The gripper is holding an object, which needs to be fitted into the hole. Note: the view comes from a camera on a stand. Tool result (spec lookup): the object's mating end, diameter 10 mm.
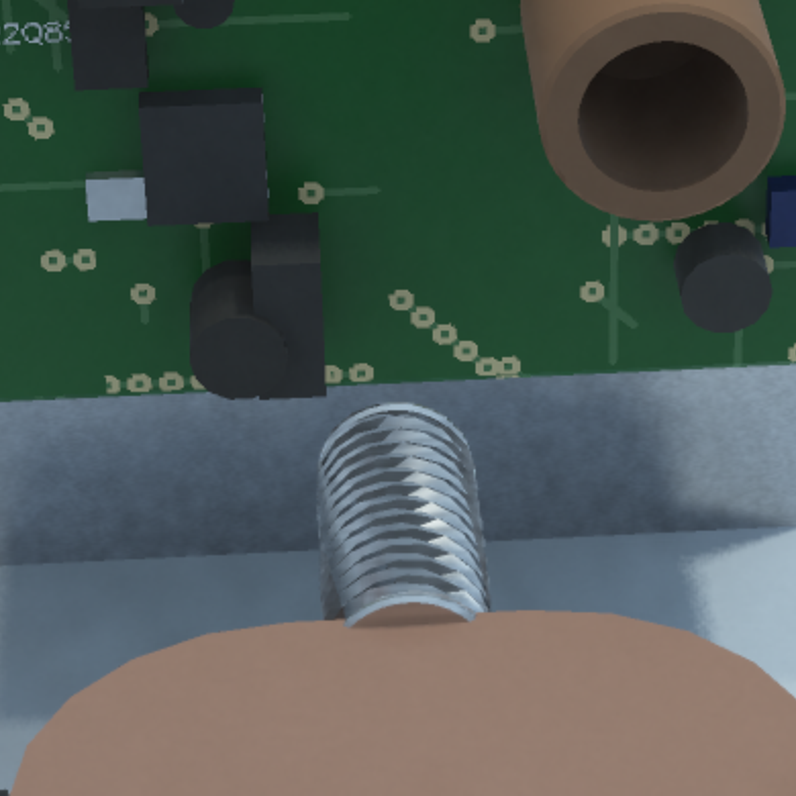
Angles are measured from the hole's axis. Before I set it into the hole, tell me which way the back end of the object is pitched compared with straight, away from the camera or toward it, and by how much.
Toward the camera by 3°
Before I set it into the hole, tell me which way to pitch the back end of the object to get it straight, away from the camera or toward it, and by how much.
Away from the camera by 3°
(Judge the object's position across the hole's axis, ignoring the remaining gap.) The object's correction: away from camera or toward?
Toward the camera.
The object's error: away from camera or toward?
Away from the camera.
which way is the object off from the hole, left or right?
left
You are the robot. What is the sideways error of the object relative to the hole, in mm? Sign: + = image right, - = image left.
-20 mm
